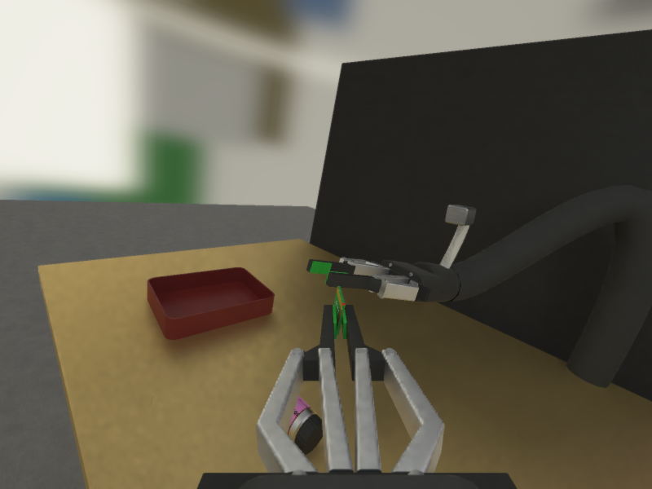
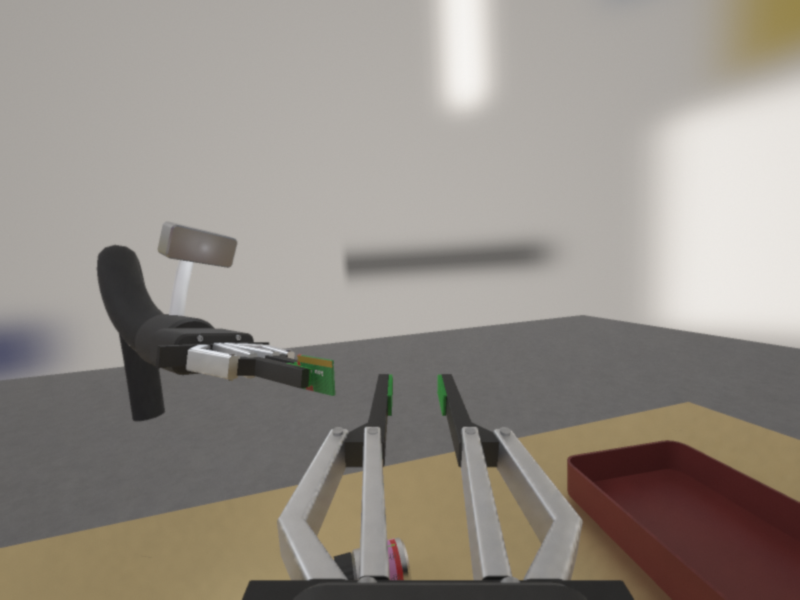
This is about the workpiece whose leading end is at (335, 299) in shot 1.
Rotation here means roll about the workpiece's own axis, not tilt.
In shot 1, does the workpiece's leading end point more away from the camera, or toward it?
away
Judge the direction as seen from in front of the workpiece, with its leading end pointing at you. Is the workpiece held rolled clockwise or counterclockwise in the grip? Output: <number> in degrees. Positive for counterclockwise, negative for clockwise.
11
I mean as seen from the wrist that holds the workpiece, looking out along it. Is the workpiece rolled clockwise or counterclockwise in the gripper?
clockwise
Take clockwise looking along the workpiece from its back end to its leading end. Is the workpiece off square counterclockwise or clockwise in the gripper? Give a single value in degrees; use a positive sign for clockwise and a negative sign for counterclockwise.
11
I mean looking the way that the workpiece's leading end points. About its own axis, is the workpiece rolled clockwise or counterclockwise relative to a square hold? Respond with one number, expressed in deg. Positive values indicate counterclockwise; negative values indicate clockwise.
-11
